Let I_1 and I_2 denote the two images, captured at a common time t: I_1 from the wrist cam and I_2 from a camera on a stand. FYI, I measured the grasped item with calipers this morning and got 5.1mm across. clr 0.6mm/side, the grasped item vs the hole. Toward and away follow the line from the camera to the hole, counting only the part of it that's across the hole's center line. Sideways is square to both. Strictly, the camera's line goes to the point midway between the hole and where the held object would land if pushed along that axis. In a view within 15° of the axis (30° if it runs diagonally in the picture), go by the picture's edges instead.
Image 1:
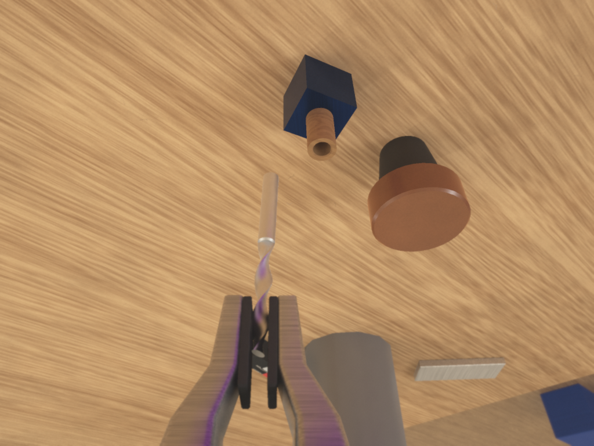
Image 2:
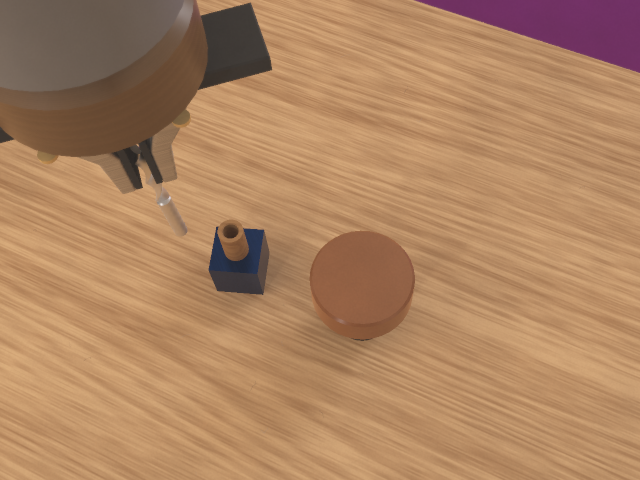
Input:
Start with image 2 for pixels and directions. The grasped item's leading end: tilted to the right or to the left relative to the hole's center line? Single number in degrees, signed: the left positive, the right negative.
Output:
-2
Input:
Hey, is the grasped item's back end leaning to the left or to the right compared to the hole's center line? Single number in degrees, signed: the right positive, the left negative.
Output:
-2
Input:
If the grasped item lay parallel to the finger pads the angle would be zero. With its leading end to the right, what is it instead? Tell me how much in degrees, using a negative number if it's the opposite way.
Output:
2
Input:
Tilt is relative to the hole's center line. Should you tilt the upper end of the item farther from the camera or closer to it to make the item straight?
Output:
farther
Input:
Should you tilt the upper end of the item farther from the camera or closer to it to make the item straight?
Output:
farther
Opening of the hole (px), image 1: (322, 149)
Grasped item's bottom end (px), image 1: (271, 176)
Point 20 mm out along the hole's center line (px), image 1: (325, 191)
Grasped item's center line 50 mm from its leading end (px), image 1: (261, 314)
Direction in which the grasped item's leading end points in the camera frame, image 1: [0.02, -0.78, 0.62]
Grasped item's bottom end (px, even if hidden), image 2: (181, 231)
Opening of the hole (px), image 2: (230, 230)
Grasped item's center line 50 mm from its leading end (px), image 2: (144, 165)
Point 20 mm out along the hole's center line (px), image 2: (222, 206)
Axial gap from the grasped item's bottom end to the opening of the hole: 12.5 mm
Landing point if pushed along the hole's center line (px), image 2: (187, 245)
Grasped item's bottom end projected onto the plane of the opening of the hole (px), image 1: (271, 151)
